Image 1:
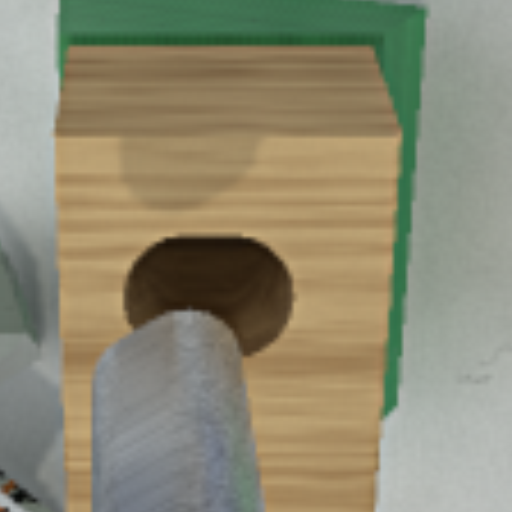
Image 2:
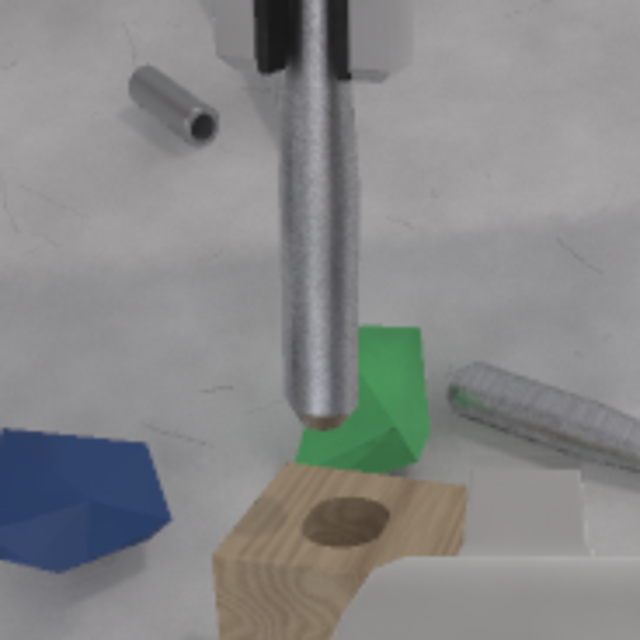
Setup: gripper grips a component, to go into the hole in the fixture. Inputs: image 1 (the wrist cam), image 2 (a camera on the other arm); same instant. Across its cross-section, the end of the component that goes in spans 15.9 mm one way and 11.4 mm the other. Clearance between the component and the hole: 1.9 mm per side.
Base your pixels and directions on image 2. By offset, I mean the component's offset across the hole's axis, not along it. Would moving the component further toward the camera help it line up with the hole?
No
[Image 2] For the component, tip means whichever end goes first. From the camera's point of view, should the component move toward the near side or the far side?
Toward the far side.
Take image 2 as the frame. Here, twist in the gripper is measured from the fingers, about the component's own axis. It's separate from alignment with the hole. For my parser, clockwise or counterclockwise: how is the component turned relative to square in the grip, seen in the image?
counterclockwise
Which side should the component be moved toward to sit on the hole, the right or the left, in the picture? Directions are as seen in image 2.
right
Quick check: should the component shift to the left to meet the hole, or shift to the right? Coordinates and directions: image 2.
It should shift to the right.
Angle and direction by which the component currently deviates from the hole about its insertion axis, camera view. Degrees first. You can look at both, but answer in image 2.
31° counterclockwise
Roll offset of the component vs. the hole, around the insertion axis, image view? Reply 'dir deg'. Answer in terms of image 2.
ccw 31
